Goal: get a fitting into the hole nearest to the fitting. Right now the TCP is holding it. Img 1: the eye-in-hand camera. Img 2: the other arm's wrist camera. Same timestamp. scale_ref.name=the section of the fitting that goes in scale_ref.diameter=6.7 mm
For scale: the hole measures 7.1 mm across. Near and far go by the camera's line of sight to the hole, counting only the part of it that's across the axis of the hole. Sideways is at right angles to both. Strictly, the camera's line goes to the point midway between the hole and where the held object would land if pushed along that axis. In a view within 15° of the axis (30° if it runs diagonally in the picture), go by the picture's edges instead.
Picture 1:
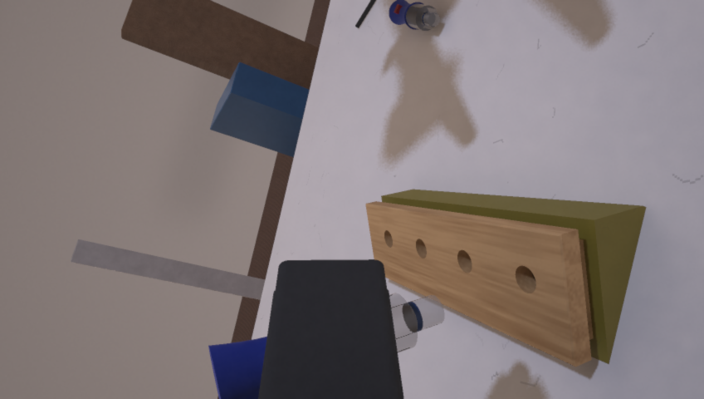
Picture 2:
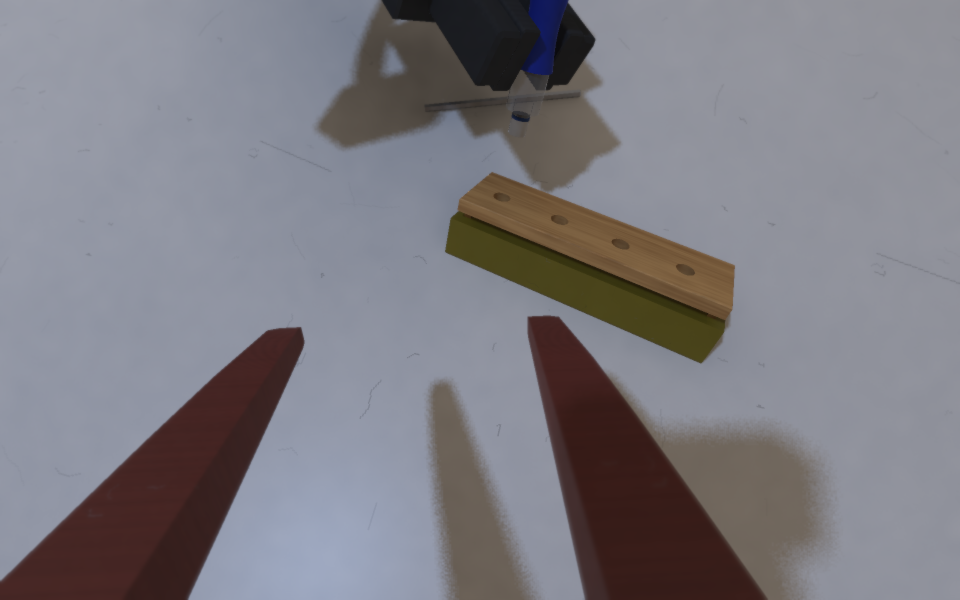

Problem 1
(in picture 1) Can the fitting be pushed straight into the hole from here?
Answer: Yes. It's lined up and straight, so guide it straight in.
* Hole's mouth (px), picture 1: [525, 279]
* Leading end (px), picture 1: [436, 308]
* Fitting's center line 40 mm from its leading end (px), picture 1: [265, 366]
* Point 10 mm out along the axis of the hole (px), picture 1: [493, 290]
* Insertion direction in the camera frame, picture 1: [0.91, -0.19, 0.38]
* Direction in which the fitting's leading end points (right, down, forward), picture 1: [0.91, -0.19, 0.37]
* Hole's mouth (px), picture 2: [501, 197]
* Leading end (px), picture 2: [516, 133]
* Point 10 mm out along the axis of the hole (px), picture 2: [507, 174]
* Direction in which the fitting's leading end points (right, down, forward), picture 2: [-0.18, 0.75, 0.64]
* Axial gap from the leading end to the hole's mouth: 26.5 mm
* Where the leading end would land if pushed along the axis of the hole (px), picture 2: [501, 197]
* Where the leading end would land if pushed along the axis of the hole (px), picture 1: [525, 279]
